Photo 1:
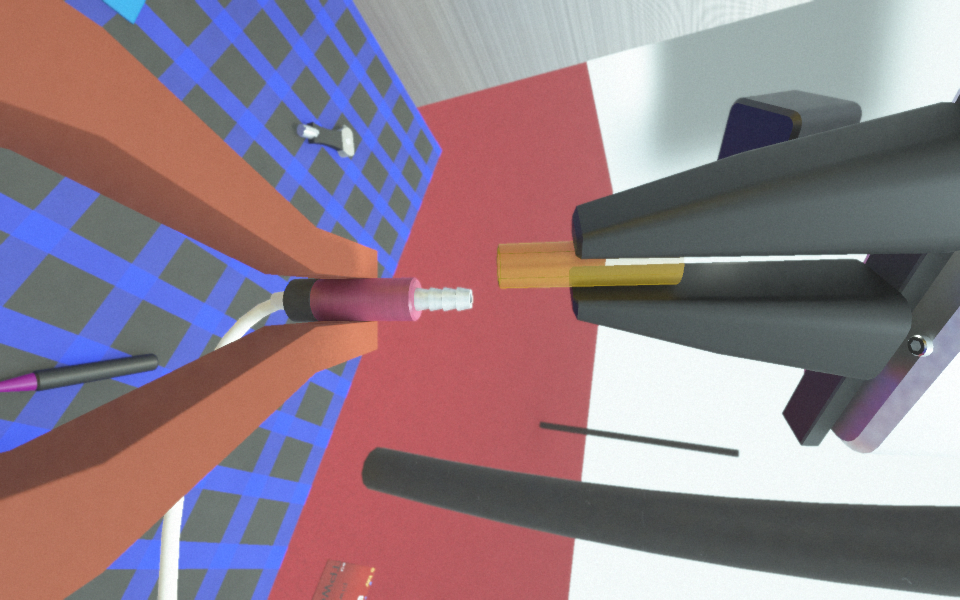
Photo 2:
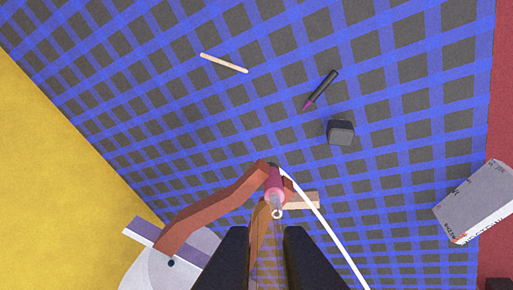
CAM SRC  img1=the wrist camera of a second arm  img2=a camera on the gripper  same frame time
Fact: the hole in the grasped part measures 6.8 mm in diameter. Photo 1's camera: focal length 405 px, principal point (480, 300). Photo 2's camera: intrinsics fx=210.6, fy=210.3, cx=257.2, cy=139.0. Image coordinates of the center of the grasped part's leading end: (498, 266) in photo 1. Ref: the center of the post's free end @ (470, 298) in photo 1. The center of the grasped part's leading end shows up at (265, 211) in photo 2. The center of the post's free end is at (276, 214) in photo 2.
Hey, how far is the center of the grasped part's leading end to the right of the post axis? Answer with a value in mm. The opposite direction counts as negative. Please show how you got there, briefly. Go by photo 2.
Leading end at (265, 211), post at (276, 214)
Gap along the axis ≈ 7.4 mm
Pushed straight on, it lands at (264, 202)
Its miss has a component of 10.8 px to the left
Scale that way ≈ 2.09 px/mm
Offset = 10.8 / 2.09 = 5.2 mm
Answer: -5.2
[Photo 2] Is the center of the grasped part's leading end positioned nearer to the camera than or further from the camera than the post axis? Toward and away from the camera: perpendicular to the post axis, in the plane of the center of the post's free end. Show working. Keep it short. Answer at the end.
Photo 2: leading end at (265, 211), post at (276, 214)
Photo 1: leading end at (498, 266), post at (470, 298)
Let g be the gap along the axis, d the offset away from photo 2's camera, and s the offset to the right in photo 2
s ≈ -5.1 mm
In photo 2 it looks -1.5 mm out along the axis: 0.6 g + 0.8 d + 0.03 s = -1.5
In photo 1 it looks 7.6 mm out along the axis: 0.99 g - 0.12 d + 0.11 s = 7.6
Solving: g = 7.4 mm, d = -7.2 mm
Answer: Nearer
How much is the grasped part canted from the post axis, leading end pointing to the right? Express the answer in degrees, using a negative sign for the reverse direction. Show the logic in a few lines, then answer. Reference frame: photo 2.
Leading end at (265, 211)
30 mm back along its center line: (267, 272)
If it were straight, that would be at (268, 272)
The difference has a component of 1.3 px to the left
At about 3.29 px/mm, that's 1.3 / 3.29 = 0.4 mm
Its back end leans asin(0.4 / 30) = 1° that way, so its leading end points to the right
Answer: 1
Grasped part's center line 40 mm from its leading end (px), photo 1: (655, 261)
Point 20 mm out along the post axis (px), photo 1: (546, 298)
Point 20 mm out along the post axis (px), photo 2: (281, 246)
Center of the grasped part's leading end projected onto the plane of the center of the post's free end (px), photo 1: (471, 266)
